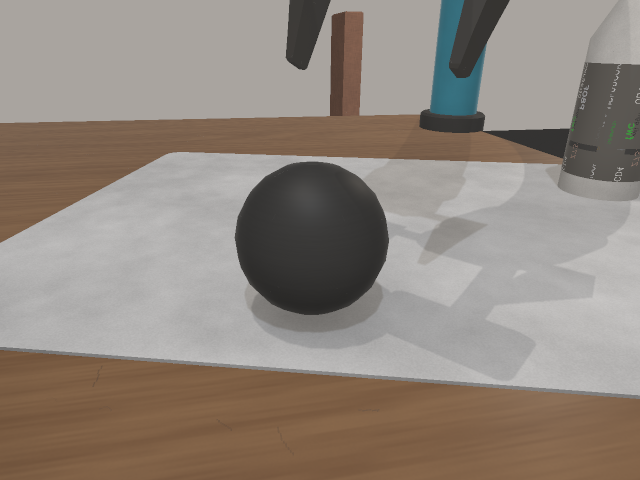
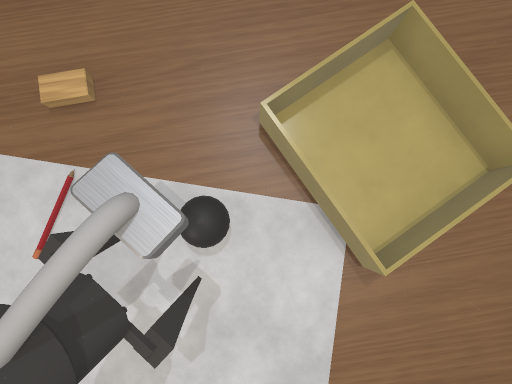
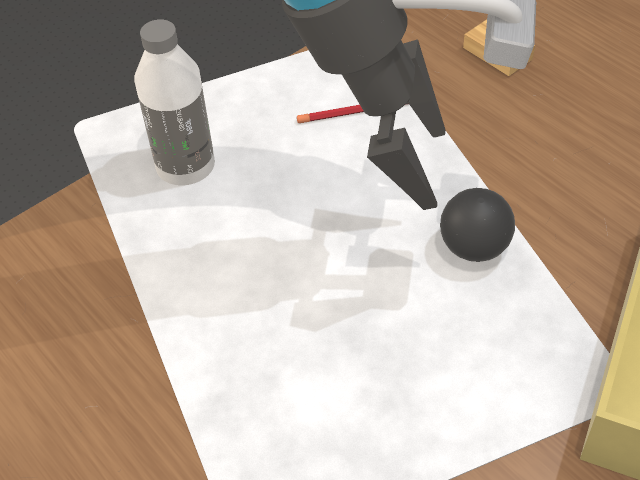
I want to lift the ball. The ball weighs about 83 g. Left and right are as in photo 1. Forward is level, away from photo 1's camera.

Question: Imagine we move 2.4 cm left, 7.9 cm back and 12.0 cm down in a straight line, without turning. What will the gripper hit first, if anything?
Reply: The ball
